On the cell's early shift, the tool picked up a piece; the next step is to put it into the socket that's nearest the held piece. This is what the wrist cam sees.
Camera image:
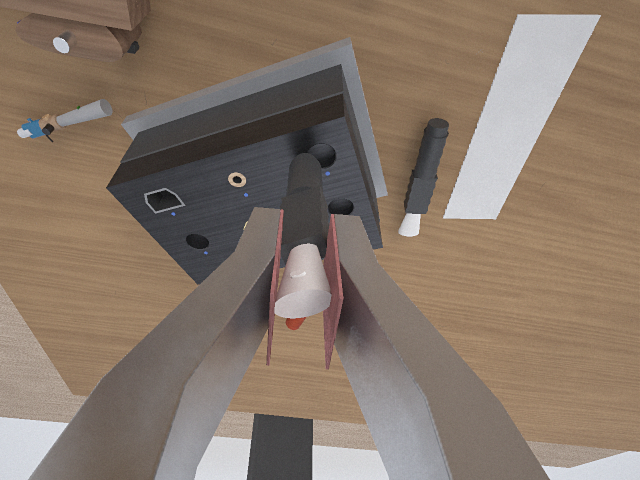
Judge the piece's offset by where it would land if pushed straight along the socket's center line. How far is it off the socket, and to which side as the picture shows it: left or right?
7.3 mm to the left

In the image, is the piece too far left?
Yes

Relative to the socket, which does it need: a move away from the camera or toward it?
toward

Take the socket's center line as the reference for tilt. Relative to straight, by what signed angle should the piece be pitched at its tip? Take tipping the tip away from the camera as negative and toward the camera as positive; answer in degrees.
+13.8°
